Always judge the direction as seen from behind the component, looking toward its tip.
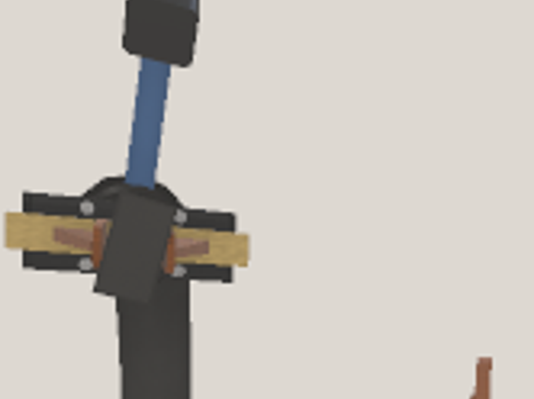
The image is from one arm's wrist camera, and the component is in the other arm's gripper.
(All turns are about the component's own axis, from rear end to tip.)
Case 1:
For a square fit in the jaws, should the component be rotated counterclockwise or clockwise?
clockwise

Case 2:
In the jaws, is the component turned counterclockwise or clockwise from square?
counterclockwise
